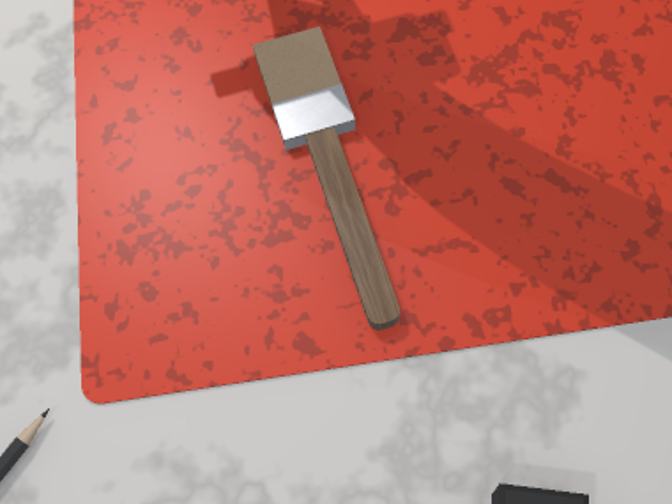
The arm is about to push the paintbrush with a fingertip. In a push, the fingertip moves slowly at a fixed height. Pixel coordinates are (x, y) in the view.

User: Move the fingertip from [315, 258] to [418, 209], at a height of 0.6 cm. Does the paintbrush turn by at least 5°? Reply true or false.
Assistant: true
